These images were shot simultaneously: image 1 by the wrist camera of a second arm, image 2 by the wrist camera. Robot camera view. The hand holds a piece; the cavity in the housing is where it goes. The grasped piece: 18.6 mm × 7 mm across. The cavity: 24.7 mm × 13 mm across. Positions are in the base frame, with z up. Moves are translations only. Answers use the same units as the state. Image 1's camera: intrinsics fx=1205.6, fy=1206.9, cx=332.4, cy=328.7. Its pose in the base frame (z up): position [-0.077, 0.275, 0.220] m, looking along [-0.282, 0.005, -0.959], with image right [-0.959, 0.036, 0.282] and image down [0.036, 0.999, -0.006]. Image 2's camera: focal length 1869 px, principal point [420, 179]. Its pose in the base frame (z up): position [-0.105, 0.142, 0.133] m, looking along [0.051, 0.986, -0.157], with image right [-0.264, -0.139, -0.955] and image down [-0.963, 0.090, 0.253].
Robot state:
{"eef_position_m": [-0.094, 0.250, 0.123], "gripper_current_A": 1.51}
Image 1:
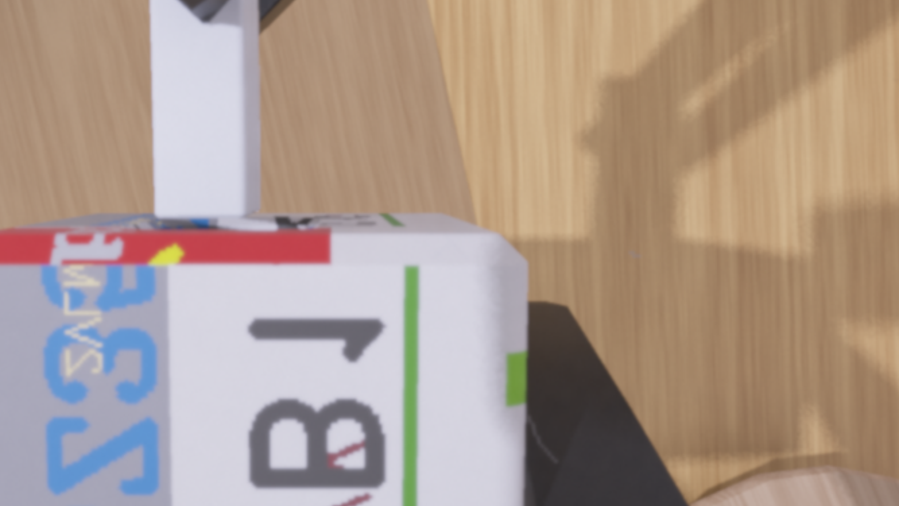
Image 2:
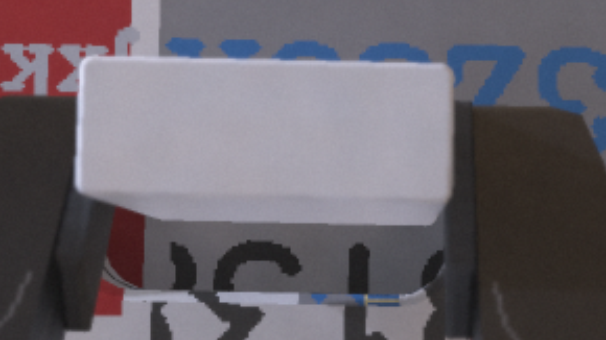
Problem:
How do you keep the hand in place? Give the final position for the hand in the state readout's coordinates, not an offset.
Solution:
[-0.094, 0.250, 0.123]
